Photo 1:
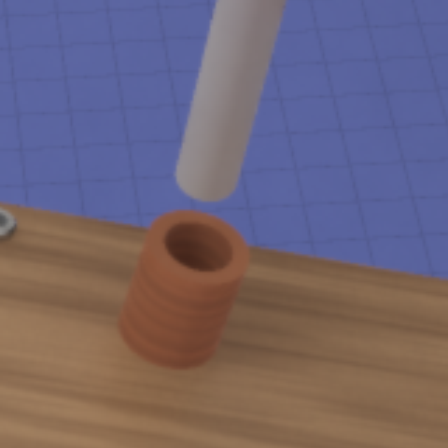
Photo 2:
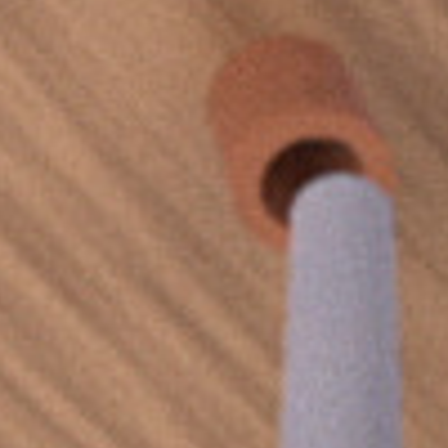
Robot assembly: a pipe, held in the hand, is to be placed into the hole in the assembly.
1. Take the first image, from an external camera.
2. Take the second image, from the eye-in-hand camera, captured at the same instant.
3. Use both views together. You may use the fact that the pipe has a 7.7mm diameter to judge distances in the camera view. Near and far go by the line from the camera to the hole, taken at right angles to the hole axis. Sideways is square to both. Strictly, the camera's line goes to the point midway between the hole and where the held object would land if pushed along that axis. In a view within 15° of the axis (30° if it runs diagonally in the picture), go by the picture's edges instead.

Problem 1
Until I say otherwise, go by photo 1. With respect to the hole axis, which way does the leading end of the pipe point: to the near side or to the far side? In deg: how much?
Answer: far side, 11 degrees

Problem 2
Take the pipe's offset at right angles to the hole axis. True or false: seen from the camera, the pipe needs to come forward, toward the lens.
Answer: True

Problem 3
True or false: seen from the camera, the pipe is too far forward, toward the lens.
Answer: False

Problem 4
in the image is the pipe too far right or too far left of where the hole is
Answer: too far left

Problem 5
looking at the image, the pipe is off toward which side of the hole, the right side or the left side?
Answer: the left side

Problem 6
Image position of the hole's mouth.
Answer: (198, 246)

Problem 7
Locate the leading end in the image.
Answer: (206, 177)

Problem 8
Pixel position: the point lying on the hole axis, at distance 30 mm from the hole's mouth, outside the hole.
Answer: (263, 65)

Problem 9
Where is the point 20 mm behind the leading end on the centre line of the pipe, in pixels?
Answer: (233, 71)

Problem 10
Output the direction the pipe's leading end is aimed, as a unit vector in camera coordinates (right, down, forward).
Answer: [-0.10, 0.58, 0.81]

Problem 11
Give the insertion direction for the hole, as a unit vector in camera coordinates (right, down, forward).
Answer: [-0.21, 0.69, 0.69]

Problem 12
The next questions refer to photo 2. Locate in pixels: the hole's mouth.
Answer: (313, 185)

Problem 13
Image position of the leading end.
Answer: (341, 219)

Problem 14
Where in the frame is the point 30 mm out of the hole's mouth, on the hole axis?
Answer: (392, 387)

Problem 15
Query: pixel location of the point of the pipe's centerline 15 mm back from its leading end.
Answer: (341, 327)

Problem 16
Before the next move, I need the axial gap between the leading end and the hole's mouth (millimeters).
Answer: 10.0 mm

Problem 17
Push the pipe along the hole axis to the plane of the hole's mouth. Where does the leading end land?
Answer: (317, 159)

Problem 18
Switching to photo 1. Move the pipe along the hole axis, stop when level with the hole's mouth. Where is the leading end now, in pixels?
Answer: (185, 235)
